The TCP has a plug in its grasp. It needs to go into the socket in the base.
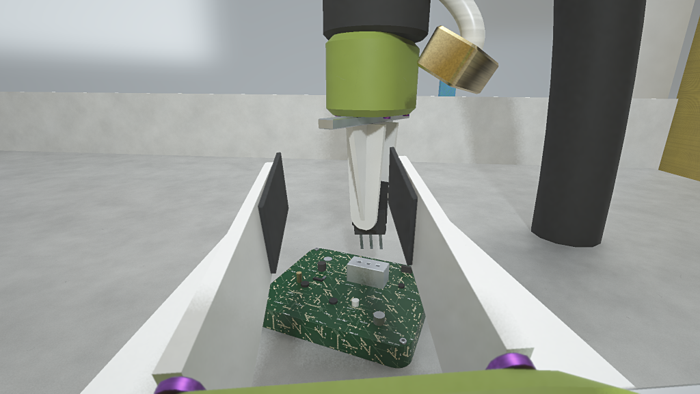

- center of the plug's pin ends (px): (371, 248)
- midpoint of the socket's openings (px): (368, 263)
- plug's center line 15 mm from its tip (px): (370, 231)
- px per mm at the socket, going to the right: 1.2
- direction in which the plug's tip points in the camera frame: [0.09, 0.94, 0.32]
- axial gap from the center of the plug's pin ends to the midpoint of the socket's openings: 10 mm
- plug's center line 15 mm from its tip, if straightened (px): (372, 231)
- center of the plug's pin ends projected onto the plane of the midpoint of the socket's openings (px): (371, 258)
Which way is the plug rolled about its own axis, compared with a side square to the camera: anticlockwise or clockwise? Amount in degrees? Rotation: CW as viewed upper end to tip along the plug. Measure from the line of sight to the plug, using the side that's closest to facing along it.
clockwise, 10 deg
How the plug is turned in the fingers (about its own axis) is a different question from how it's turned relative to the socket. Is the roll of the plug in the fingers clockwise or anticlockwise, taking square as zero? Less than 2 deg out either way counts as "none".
anticlockwise
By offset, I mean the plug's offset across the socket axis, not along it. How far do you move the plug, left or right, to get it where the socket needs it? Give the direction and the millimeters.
3 mm left
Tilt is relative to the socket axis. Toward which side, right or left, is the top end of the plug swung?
left
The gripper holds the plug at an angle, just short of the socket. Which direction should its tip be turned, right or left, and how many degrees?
Left, 6 degrees
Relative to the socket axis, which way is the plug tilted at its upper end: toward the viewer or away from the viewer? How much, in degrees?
toward, 2 deg
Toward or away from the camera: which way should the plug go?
Toward the camera
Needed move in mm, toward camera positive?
8 mm
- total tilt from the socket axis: 6 deg
